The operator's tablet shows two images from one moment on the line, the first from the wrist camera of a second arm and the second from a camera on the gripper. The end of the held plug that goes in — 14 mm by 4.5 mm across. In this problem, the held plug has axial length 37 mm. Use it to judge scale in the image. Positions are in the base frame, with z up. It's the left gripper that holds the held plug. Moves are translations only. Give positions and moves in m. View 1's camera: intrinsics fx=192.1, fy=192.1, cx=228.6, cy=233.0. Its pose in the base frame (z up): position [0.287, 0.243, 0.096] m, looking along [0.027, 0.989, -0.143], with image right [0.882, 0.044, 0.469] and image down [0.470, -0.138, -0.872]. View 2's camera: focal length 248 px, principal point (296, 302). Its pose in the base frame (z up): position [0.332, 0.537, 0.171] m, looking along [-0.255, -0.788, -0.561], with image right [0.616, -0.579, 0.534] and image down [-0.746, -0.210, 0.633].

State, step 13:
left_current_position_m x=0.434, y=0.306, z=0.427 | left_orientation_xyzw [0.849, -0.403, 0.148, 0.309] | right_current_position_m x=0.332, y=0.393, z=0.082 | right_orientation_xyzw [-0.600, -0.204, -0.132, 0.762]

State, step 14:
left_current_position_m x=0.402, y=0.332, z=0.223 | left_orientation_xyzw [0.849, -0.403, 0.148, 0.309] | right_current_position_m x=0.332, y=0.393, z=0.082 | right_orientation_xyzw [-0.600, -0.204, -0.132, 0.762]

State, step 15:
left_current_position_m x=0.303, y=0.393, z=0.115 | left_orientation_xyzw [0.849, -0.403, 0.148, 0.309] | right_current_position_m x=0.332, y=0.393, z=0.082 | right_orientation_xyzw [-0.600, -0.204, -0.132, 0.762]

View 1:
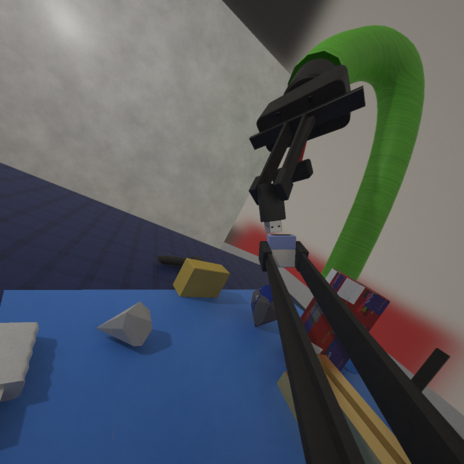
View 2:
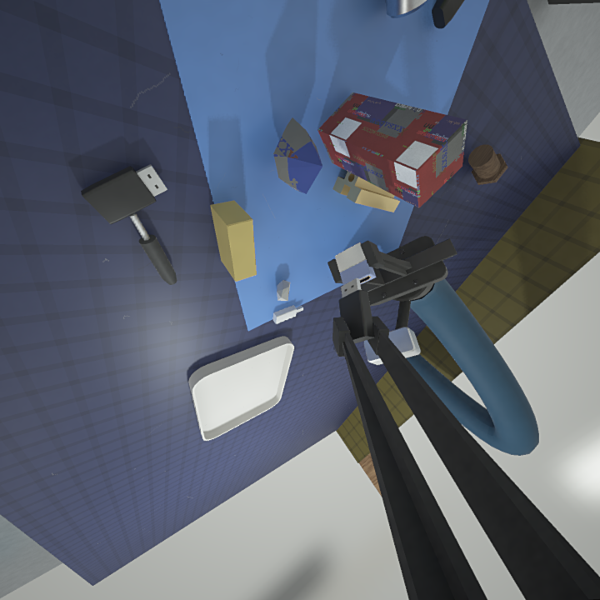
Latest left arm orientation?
[0.849, -0.403, 0.148, 0.309]

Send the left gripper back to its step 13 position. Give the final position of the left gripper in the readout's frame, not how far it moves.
x=0.434, y=0.306, z=0.427
